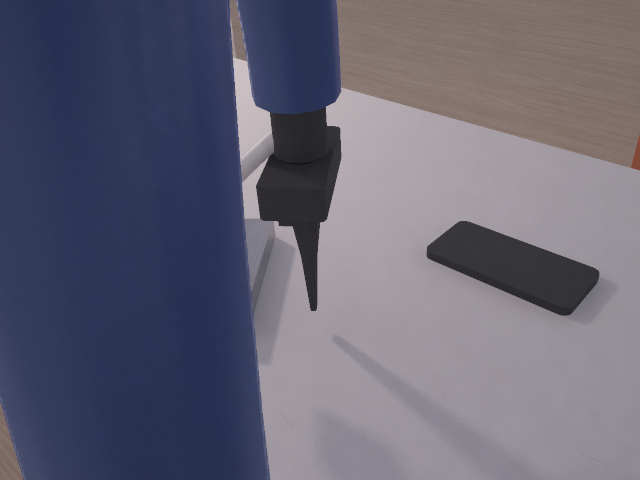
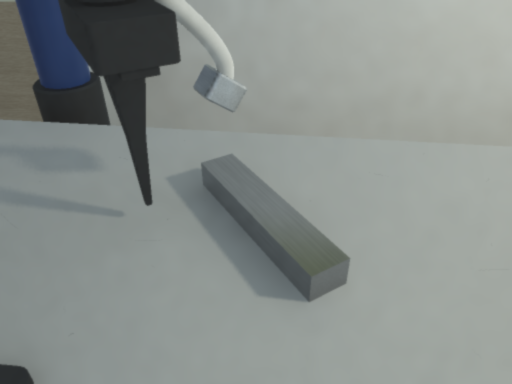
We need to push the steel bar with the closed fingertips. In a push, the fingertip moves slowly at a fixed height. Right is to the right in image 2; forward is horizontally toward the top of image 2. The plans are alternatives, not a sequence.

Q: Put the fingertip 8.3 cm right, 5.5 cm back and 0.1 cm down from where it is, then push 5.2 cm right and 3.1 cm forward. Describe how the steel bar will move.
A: It slides, and turns counterclockwise by about 30° (seen from above).

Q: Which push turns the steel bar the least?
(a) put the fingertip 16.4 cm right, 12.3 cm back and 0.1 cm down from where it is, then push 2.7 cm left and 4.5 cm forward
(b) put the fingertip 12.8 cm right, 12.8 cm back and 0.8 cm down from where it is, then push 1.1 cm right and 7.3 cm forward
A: (a)

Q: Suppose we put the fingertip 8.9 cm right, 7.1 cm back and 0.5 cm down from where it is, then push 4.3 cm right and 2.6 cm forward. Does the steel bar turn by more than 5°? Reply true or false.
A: true

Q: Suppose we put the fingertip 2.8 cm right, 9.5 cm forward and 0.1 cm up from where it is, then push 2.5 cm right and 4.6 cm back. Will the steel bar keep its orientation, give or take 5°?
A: Yes.

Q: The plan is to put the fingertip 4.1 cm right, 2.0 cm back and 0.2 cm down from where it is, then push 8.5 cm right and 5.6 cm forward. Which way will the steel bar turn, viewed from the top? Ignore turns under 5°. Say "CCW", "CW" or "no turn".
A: CW

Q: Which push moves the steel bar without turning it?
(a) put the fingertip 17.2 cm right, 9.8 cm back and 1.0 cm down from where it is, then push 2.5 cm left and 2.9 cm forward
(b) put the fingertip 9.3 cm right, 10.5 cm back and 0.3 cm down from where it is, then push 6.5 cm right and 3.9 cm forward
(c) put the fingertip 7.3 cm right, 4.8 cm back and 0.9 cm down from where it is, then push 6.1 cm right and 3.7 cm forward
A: (a)
